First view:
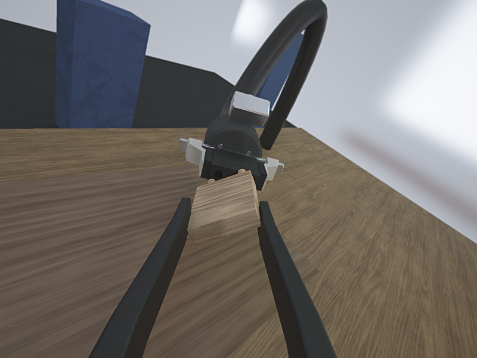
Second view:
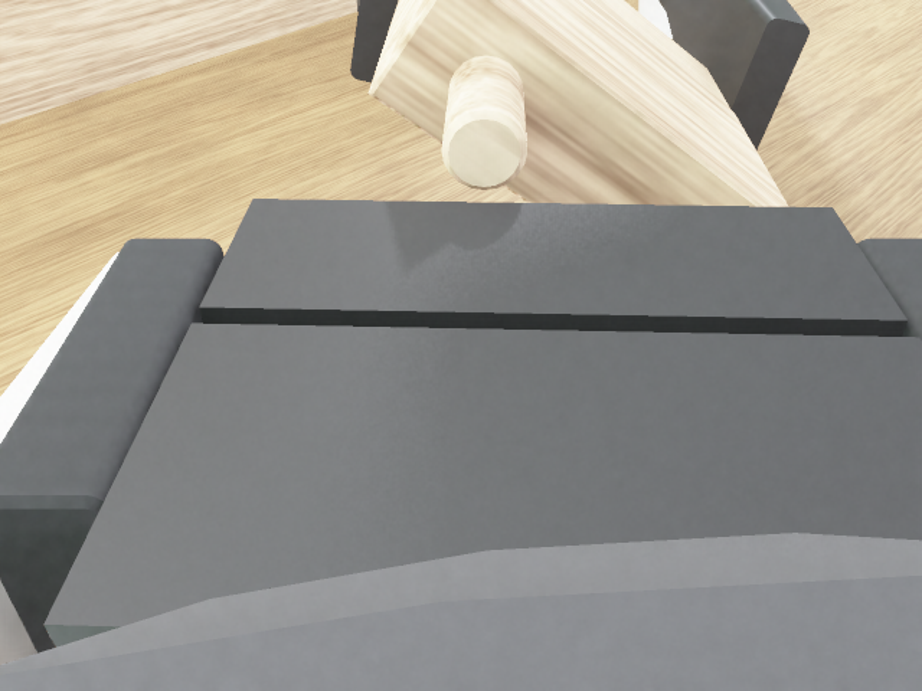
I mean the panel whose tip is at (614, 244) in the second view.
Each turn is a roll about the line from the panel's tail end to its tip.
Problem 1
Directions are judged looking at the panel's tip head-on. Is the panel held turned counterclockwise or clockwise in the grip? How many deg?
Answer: clockwise, 23.7 deg
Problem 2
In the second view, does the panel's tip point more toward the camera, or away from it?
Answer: toward
